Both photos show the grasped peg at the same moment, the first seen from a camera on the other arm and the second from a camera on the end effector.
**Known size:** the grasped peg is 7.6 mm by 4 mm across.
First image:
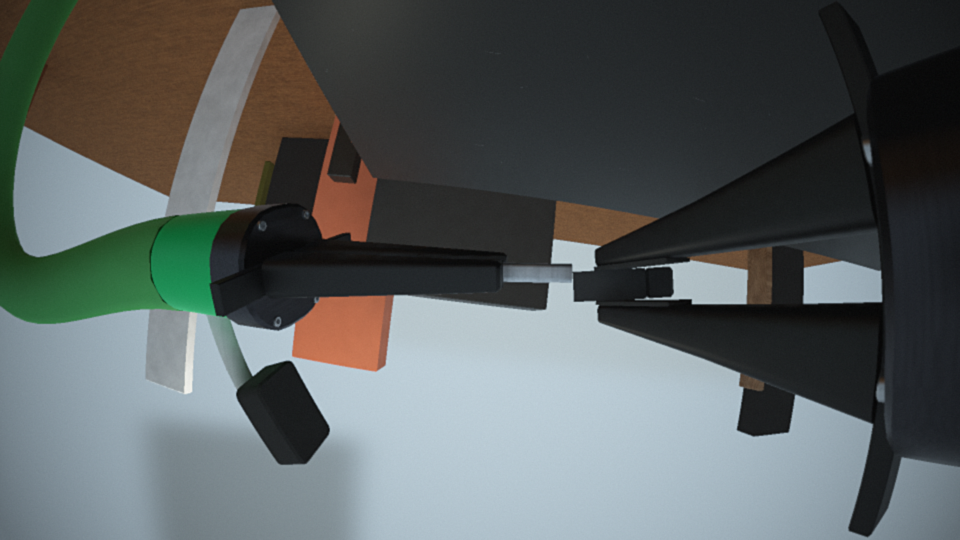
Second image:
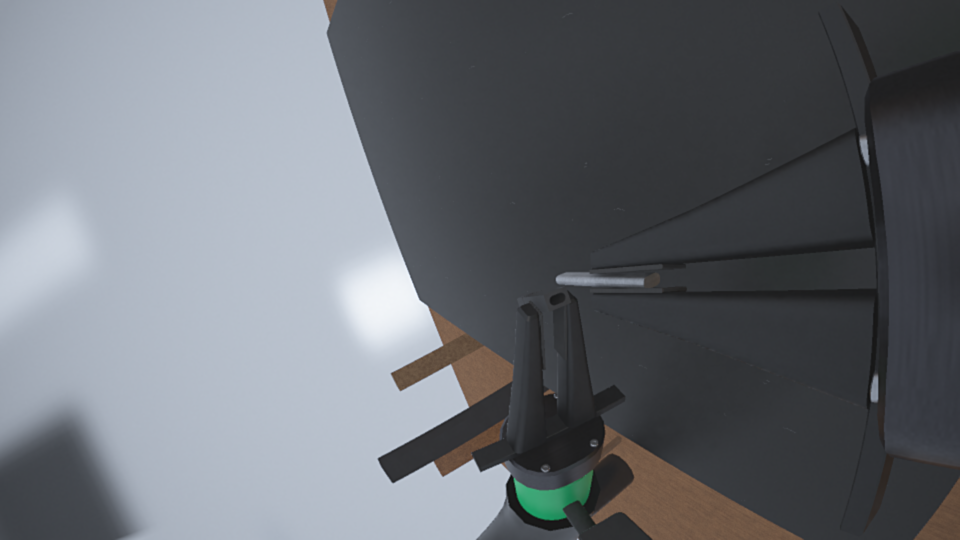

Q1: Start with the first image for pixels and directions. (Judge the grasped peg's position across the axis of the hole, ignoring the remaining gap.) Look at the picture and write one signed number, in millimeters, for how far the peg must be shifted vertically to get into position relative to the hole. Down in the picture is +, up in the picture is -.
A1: +5.2 mm
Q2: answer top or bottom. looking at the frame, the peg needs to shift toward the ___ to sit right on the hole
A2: bottom
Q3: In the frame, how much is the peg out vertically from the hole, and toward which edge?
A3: 5.2 mm, toward the top edge
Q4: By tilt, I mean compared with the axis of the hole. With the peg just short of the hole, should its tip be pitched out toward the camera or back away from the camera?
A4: Out toward the camera
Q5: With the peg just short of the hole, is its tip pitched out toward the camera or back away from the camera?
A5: Back away from the camera
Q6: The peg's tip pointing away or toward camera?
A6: away
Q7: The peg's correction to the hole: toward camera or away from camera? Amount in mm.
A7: Toward camera, 7.4 mm.
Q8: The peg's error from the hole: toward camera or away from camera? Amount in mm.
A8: Away from camera, 7.4 mm.
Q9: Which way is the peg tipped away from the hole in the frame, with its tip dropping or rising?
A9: dropping
